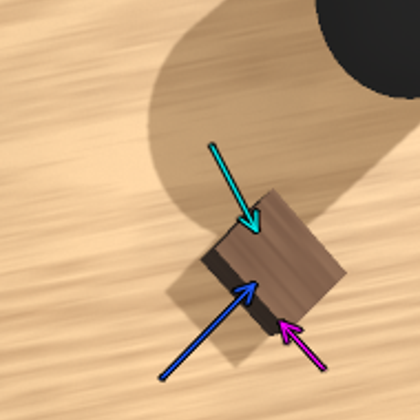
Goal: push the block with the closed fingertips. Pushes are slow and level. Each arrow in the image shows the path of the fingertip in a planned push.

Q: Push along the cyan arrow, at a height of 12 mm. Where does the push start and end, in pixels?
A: From (211, 145) to (256, 230)

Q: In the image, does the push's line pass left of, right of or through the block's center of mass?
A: Through it

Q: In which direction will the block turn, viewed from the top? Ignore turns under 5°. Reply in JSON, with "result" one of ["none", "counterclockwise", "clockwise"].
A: {"result": "none"}
